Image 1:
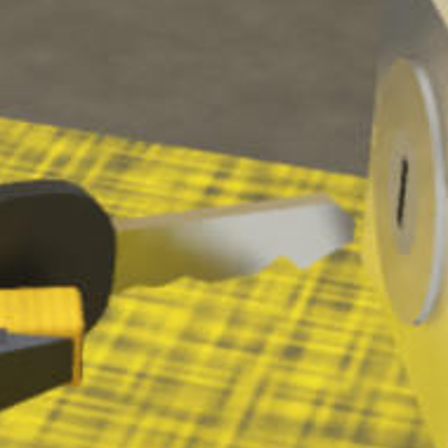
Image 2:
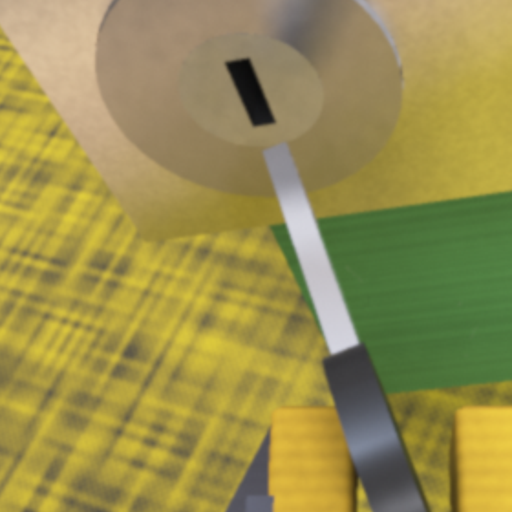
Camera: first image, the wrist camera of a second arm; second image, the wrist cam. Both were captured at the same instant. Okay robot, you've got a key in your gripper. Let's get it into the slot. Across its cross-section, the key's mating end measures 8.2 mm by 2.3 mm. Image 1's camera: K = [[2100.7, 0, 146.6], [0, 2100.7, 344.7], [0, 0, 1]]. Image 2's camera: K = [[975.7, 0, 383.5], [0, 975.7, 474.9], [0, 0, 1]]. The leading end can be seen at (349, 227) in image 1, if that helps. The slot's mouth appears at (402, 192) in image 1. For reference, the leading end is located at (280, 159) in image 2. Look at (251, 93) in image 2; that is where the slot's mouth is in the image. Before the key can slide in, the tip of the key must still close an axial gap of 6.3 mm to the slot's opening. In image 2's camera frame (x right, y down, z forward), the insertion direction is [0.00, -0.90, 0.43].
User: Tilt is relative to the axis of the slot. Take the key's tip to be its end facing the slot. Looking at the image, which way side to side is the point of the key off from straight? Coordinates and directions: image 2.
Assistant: Left
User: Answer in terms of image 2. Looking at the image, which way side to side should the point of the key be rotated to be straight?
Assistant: Right
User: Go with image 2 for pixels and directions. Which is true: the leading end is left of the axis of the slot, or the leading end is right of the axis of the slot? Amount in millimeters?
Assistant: Right, 3 mm
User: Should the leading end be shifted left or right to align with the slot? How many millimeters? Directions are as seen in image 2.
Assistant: Left, 3 mm
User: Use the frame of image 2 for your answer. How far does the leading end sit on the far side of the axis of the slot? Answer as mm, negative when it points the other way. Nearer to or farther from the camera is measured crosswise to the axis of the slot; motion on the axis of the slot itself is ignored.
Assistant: 2
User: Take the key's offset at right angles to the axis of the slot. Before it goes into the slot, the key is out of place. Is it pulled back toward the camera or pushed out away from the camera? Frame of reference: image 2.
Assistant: Pushed out
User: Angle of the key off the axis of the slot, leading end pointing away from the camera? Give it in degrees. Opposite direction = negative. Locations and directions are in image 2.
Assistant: 11
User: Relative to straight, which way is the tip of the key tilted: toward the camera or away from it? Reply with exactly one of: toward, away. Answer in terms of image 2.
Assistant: away
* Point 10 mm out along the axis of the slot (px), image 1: (314, 195)
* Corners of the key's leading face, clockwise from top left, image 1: (345, 212), (356, 222), (352, 241), (342, 232)
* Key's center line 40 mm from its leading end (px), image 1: (13, 273)
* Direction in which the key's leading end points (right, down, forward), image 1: [0.91, -0.14, 0.39]
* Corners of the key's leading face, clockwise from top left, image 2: (265, 154), (287, 145), (295, 164), (273, 172)
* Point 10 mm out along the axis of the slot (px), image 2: (245, 171)
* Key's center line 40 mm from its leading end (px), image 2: (397, 491)
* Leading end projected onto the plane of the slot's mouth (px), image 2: (283, 111)
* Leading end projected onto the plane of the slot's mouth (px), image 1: (405, 225)
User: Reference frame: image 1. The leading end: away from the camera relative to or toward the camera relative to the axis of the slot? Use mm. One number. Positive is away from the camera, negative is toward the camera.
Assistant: -1
